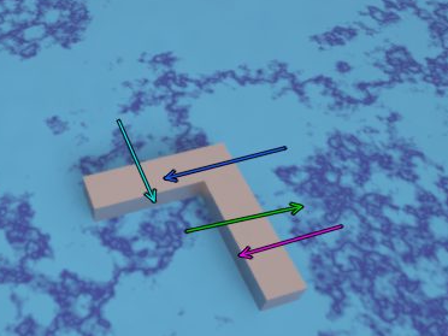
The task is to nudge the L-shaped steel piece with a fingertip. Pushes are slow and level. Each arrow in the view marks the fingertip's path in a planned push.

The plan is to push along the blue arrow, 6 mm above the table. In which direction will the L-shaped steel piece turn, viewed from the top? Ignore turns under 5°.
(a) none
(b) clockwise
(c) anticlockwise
c
